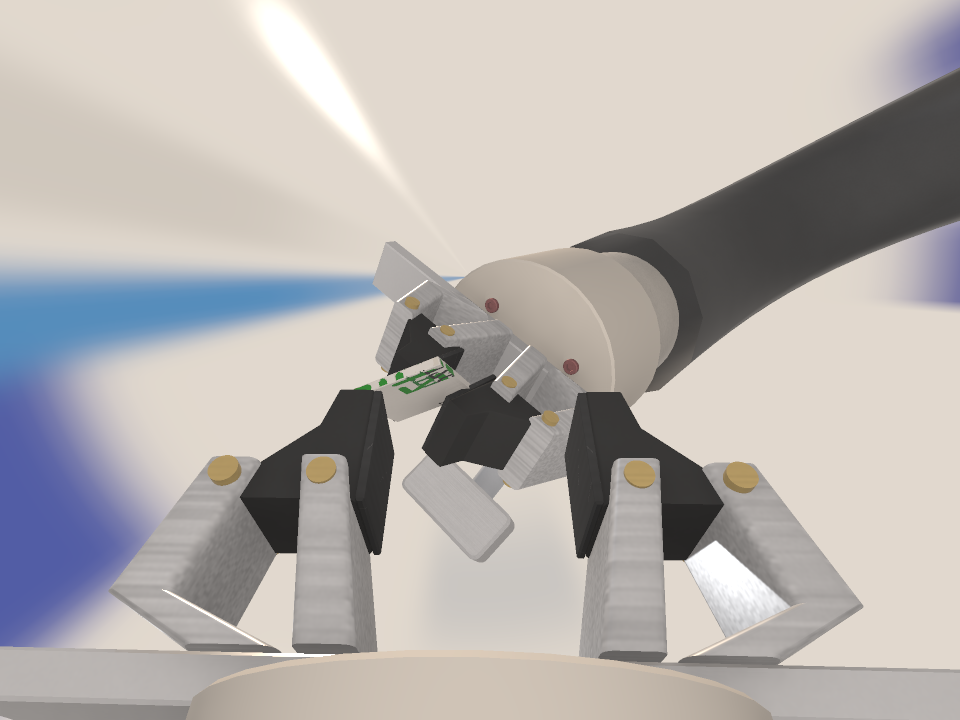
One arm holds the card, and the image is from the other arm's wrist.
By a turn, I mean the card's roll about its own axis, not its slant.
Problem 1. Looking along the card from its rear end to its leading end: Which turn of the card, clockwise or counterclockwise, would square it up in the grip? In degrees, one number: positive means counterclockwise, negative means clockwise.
-30

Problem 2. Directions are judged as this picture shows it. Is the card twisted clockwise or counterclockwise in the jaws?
clockwise

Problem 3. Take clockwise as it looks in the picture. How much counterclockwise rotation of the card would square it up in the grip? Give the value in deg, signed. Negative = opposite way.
+30
